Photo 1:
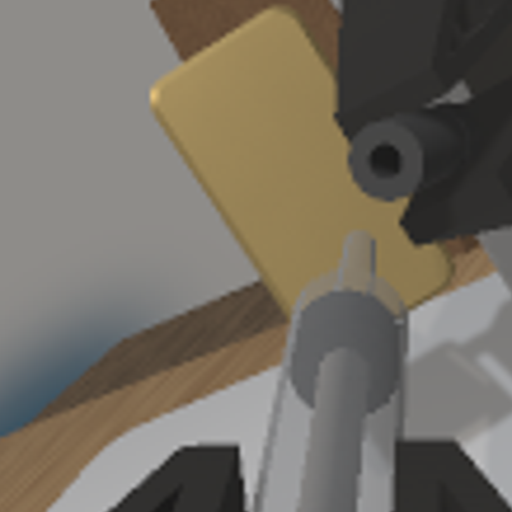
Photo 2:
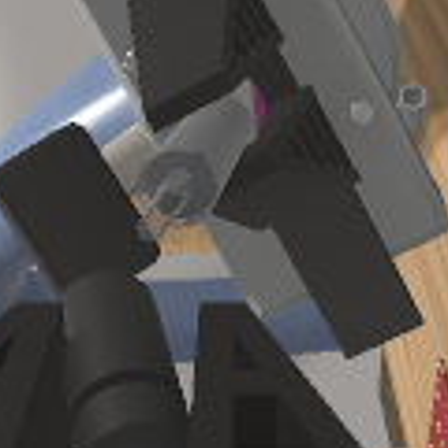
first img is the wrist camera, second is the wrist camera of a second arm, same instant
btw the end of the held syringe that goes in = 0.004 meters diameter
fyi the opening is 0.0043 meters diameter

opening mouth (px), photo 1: [385, 161]
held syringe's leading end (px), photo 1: [360, 243]
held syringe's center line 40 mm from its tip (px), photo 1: [334, 449]
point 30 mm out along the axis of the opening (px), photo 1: [273, 206]
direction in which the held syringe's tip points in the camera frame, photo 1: [0.00, -0.49, 0.87]
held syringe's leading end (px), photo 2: [150, 228]
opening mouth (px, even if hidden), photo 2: [106, 314]
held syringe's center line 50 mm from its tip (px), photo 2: [209, 142]
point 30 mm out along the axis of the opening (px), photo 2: [78, 184]
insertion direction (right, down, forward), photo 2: [0.21, 0.48, -0.85]
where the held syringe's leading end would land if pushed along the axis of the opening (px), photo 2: [181, 320]
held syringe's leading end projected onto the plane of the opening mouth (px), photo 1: [424, 209]
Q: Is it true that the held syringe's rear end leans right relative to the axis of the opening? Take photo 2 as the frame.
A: yes
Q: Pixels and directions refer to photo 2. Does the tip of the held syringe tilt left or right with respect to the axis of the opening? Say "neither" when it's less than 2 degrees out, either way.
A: left
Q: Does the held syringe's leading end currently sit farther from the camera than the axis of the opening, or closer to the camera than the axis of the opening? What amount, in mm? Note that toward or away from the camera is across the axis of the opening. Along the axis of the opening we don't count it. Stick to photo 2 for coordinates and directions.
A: farther, 3.0 mm
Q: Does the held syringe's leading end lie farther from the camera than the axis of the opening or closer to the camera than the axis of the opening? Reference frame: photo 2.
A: farther
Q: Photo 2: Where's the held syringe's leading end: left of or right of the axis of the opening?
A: right
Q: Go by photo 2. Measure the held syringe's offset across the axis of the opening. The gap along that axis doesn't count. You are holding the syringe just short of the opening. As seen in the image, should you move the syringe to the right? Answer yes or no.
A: No
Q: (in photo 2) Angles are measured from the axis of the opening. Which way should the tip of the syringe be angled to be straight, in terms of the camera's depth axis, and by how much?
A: Away from the camera, 15°
